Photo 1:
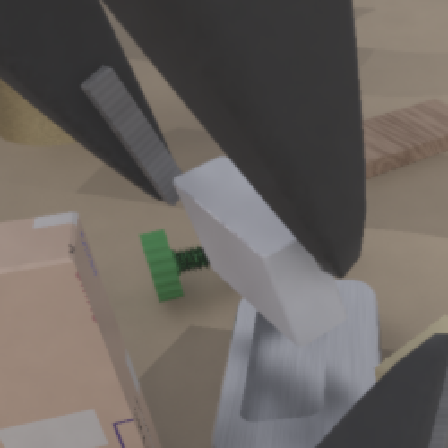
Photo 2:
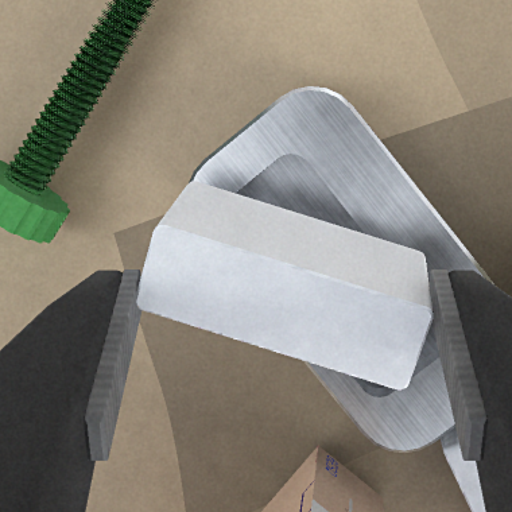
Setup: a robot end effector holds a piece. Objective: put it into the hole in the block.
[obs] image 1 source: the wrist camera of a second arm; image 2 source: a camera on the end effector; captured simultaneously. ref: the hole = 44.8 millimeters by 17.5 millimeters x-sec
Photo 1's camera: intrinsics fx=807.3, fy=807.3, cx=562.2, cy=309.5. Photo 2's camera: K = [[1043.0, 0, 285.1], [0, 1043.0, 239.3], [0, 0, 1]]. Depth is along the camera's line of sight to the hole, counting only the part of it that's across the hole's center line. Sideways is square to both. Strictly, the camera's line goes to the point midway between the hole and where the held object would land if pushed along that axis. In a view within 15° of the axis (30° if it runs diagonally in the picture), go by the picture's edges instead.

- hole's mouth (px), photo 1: [288, 353]
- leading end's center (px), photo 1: [278, 292]
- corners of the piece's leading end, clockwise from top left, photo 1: [211, 268], [259, 243], [350, 318], [300, 350]
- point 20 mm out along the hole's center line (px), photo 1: [273, 283]
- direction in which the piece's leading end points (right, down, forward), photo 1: [0.05, 0.72, 0.70]
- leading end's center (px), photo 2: [296, 252]
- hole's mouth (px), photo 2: [335, 277]
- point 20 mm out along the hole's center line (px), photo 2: [333, 298]
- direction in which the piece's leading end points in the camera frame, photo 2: [0.09, -0.29, 0.95]
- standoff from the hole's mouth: 11.7 mm
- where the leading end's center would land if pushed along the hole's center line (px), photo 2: [300, 243]
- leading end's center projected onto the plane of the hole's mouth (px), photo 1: [286, 331]
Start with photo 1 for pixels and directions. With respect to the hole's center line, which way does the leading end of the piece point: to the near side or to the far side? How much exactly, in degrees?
far side, 5 deg
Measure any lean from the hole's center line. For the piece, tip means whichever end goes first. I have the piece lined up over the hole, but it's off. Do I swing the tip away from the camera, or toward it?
Toward the camera.
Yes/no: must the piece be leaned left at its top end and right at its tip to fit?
no
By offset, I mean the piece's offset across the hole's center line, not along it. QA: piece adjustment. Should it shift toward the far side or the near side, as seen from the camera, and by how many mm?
Near side, 8.5 mm
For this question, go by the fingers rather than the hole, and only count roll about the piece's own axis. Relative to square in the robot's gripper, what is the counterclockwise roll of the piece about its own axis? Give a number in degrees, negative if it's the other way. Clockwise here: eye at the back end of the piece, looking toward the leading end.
-17
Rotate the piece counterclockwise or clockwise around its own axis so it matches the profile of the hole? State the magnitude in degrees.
clockwise, 34 deg
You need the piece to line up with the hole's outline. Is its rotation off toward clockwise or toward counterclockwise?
It's off toward counterclockwise.
